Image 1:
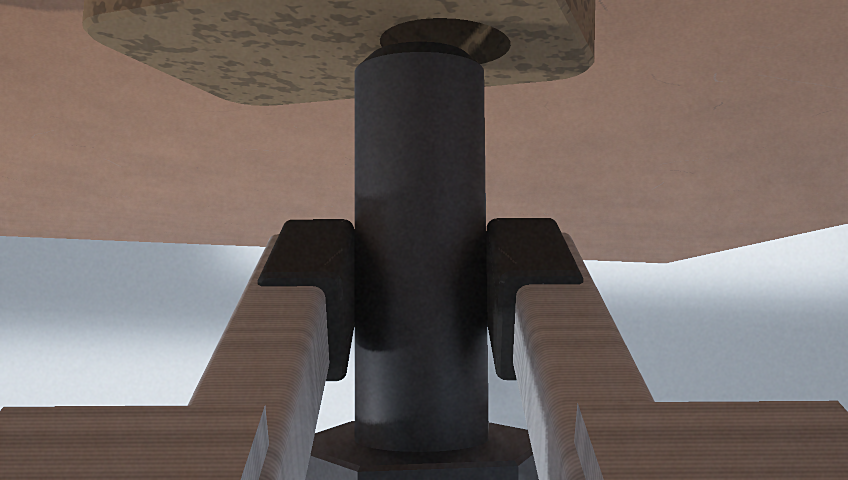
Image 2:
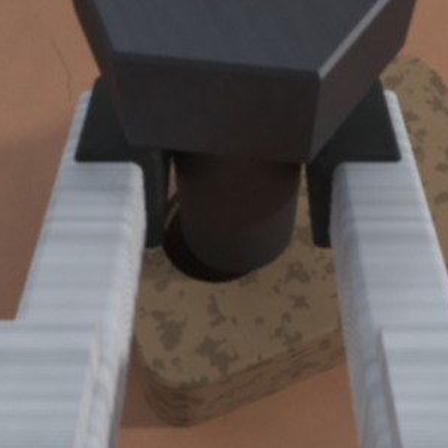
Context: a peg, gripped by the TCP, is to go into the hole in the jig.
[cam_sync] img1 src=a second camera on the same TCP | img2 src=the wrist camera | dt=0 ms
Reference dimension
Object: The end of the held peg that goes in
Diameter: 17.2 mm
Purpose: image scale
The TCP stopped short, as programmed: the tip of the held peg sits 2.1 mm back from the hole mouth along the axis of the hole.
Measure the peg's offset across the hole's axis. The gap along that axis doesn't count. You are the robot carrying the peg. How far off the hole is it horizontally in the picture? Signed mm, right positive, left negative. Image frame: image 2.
+3.4 mm
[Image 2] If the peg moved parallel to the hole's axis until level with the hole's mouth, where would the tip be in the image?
[237, 229]
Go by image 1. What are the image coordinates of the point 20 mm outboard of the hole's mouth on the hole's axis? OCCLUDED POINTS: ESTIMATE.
[439, 192]
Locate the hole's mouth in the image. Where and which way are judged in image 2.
[215, 228]
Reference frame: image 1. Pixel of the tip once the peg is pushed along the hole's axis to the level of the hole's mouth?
[419, 43]
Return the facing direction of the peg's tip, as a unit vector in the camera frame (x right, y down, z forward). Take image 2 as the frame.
[0.00, 0.53, 0.85]
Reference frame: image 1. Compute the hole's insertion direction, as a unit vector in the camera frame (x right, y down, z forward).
[0.04, -0.99, 0.10]
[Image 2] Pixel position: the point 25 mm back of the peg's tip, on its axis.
[237, 144]
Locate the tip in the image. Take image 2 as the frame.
[237, 224]
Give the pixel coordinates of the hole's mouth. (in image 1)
[445, 44]
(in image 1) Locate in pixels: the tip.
[419, 58]
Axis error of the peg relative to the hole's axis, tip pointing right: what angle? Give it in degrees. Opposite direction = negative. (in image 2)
3
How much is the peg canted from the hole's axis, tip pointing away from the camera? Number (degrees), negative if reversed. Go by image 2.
-1
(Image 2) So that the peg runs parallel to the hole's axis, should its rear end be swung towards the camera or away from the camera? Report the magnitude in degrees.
towards, 1°
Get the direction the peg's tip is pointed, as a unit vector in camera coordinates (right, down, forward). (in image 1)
[-0.01, -1.00, 0.08]
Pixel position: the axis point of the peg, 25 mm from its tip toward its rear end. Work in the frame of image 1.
[420, 245]
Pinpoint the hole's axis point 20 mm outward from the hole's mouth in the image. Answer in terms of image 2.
[219, 172]
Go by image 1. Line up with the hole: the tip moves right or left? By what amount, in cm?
right, 0.34 cm
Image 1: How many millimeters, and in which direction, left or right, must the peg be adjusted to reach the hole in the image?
3.4 mm, right
